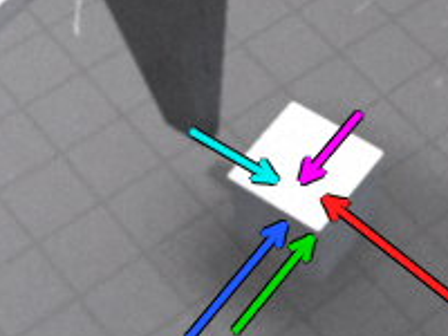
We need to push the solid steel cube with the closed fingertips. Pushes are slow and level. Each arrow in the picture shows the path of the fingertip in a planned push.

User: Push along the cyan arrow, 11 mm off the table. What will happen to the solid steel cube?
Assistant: It slides along with almost no turn.
